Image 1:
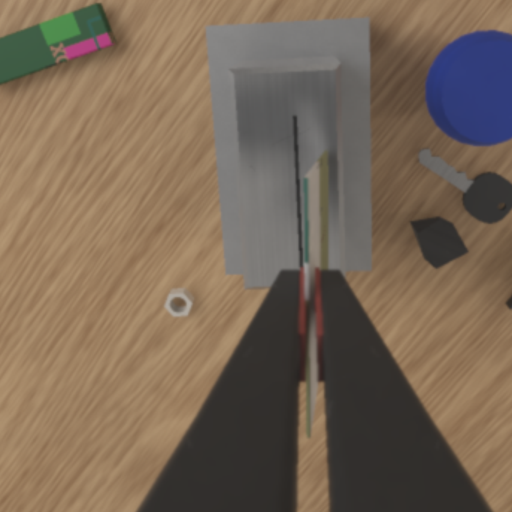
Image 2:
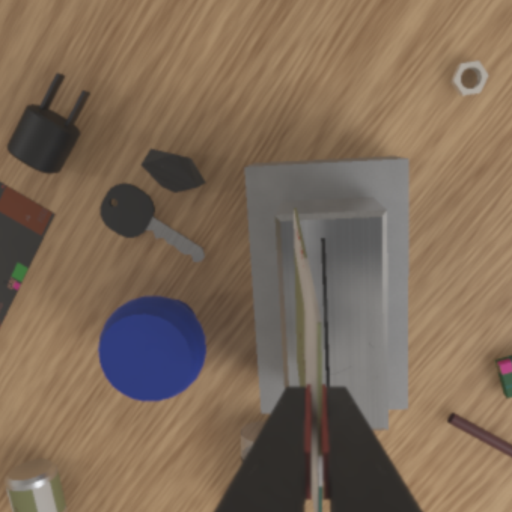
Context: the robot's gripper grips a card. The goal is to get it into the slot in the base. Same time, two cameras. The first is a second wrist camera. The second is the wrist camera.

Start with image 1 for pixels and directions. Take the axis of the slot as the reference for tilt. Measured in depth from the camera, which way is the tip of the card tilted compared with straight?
Away from the camera
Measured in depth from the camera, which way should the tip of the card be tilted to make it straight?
Toward the camera
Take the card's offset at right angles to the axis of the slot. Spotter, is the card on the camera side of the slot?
No
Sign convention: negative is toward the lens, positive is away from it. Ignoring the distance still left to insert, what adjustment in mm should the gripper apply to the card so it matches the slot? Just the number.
-11
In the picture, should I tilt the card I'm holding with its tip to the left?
Yes
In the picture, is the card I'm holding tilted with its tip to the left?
No
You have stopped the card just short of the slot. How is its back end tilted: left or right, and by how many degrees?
Left, 4°
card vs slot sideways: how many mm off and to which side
9 mm, right
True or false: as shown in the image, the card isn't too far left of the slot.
True
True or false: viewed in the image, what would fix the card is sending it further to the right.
False
